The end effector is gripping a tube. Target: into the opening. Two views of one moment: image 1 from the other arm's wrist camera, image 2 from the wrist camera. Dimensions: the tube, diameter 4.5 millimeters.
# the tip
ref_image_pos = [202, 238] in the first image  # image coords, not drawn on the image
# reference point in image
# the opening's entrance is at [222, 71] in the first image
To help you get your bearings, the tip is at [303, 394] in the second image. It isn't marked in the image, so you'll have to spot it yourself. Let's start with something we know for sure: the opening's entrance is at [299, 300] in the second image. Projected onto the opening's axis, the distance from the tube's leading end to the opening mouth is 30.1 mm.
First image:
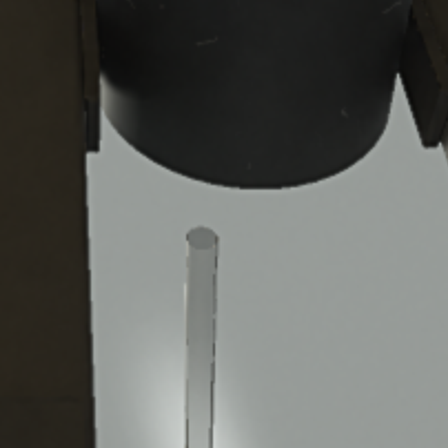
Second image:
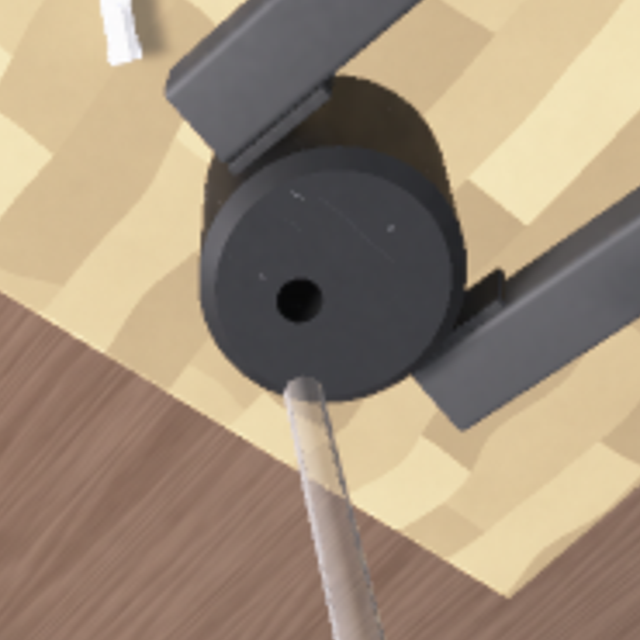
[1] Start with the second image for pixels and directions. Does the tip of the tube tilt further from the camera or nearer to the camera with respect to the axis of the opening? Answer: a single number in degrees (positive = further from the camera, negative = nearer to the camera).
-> 1

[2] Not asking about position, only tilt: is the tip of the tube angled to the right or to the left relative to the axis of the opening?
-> Left

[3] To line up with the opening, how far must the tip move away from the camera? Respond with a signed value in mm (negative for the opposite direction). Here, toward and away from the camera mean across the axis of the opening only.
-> 1

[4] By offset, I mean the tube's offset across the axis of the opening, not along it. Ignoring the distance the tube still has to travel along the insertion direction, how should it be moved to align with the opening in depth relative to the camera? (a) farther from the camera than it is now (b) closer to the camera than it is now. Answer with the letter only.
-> a

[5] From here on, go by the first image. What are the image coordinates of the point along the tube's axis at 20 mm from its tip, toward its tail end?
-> [200, 336]

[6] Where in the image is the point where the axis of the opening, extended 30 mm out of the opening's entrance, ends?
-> [209, 233]

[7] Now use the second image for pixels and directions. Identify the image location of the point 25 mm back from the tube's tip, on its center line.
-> [326, 494]

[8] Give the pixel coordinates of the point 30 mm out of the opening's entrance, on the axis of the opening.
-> [304, 405]

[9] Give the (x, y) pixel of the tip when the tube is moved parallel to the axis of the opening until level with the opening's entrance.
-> [298, 290]

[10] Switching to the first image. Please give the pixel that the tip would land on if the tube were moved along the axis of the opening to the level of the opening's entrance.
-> [213, 76]

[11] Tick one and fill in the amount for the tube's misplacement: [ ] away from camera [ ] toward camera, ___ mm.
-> Toward camera, 1 mm

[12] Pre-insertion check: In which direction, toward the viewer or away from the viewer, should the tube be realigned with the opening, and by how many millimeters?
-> Away from the viewer, 1 mm
